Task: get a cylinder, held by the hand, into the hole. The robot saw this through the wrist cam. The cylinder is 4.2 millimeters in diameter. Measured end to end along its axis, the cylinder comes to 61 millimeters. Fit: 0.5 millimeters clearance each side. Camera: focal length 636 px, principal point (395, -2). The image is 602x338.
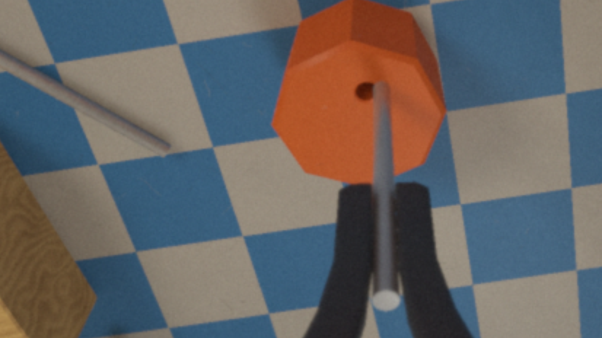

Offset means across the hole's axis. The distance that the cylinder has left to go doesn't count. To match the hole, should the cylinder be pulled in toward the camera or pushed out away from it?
Pushed out
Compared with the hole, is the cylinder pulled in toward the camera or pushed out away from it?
Pulled in
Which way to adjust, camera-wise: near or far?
Far.
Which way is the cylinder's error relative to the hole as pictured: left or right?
Right
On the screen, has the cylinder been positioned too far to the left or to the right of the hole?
It has been positioned too far to the right.
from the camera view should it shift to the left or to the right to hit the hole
to the left
